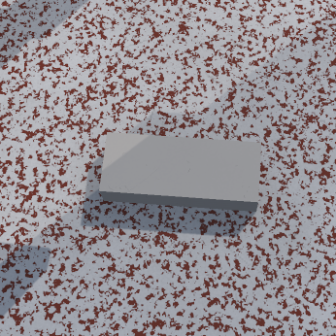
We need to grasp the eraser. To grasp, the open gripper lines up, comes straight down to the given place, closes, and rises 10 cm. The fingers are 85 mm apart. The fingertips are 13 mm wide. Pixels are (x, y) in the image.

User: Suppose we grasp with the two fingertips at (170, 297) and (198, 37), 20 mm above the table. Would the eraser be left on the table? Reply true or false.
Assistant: true
